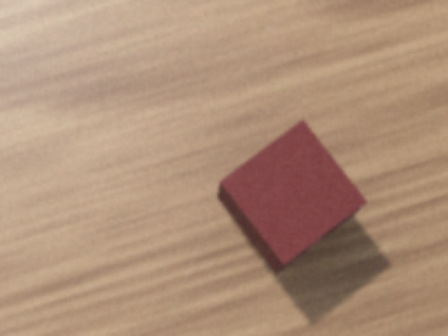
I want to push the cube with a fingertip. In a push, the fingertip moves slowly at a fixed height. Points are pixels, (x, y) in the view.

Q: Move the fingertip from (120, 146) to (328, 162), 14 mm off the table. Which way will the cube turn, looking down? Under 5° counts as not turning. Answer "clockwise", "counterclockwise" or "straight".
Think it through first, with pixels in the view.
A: In the view, it goes mostly right.
The center of mass is at (289, 199).
The push's line passes above the center of mass.
Pushing right, above the center of mass, turns it clockwise.
Answer: clockwise
